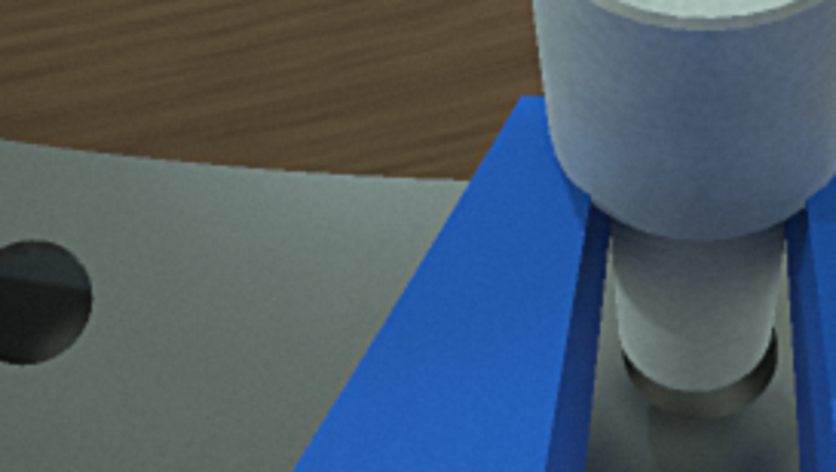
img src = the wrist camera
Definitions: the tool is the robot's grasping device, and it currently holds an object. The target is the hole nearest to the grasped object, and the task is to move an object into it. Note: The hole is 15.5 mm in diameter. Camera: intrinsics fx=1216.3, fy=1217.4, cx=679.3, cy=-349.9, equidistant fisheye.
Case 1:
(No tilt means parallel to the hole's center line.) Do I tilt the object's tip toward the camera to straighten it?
No.
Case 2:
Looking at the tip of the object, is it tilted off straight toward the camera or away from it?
Toward
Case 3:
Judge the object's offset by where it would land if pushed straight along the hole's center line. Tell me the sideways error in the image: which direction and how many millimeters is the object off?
Left, 0.9 mm
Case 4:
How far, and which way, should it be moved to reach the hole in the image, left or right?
0.9 mm right
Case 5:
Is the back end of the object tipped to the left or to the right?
left
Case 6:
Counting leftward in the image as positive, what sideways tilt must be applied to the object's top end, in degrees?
-2°
